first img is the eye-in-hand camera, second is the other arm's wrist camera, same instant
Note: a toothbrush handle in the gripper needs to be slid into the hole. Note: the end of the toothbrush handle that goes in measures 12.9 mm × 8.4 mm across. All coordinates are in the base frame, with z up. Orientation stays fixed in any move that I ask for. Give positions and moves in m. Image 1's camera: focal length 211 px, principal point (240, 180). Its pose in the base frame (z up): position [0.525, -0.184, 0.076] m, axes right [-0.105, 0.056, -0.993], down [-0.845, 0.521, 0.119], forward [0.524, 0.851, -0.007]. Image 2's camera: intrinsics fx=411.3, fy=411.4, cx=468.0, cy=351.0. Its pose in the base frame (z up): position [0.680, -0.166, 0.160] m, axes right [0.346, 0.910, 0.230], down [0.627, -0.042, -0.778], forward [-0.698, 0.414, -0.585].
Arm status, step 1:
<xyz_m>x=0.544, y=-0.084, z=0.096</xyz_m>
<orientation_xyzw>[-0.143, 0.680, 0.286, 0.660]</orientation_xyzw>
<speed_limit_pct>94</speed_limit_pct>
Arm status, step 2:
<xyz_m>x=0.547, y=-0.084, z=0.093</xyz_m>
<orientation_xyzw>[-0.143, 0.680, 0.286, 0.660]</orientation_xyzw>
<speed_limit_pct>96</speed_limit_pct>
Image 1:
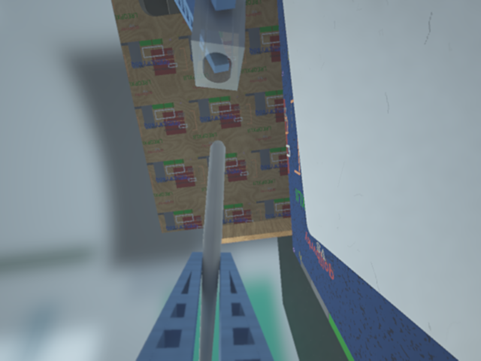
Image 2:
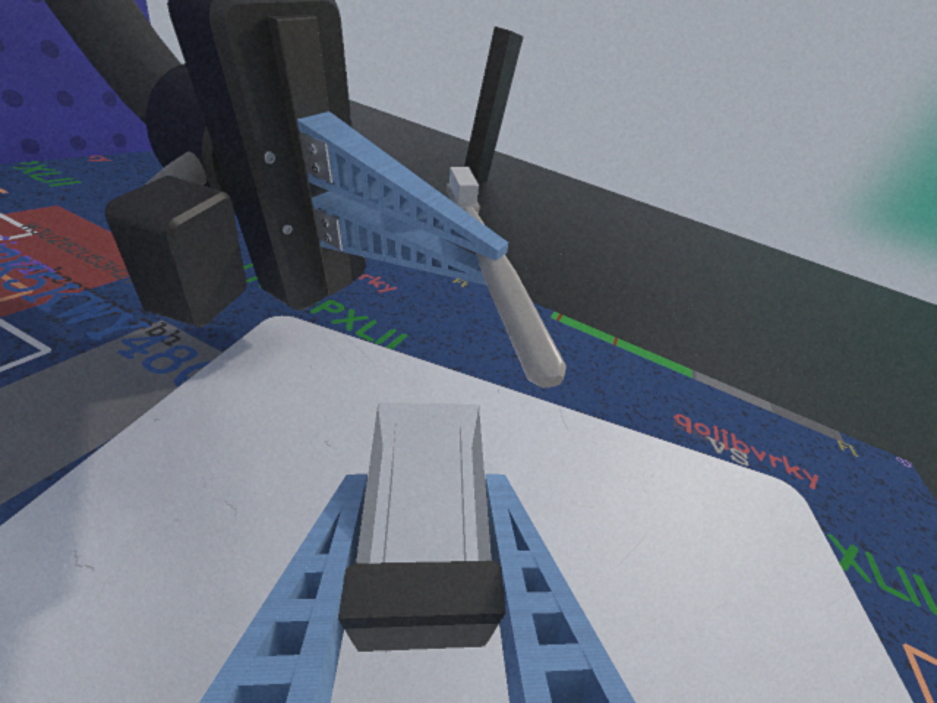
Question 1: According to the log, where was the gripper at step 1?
x=0.544, y=-0.084, z=0.096

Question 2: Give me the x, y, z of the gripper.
x=0.547, y=-0.084, z=0.093
